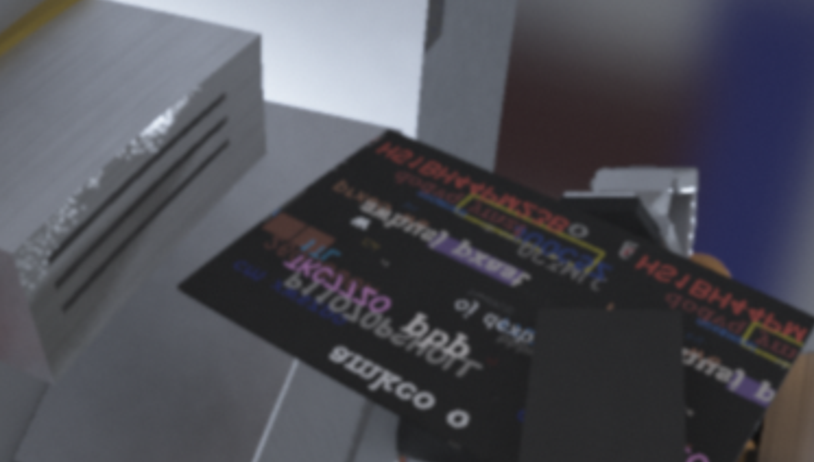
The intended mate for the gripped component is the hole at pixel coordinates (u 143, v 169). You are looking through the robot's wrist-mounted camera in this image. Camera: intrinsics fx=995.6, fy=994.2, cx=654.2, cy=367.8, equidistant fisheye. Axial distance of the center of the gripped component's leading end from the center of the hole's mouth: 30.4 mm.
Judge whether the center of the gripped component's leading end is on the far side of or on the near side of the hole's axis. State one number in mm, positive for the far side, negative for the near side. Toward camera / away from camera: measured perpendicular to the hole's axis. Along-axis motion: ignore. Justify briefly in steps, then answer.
Tip at x=290, y=200, hole at x=143, y=169
Gap along the axis ≈ 30.4 mm
Pushed straight in, it lands at x=149, y=157
Its miss has a component of 2.2 px to the far side
Scale that way ≈ 2.97 px/mm
Offset = 2.2 / 2.97 = 0.7 mm
=> 0.7
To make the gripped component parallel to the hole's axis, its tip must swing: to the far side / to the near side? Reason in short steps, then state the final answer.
If it were straight, the gripped component would be seen about 65° from end-on
It's seen about 55° from end-on
Its back end leans 65 - 55 = 10° to the near side, so its tip points to the far side
=> near side
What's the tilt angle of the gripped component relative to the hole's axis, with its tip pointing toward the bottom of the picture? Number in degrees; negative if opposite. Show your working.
Tip at x=290, y=200
50 mm back along its center line: x=540, y=320
If it were straight, that would be at x=567, y=286
The difference has a component of 40.7 px toward the bottom of the picture
At about 6.51 px/mm, that's 40.7 / 6.51 = 6.3 mm
Its back end leans asin(6.3 / 50) = 7° that way, so its tip points toward the top of the picture
=> -7
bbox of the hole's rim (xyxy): [49, 92, 224, 264]
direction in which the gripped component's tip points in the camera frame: [-0.88, -0.42, 0.20]
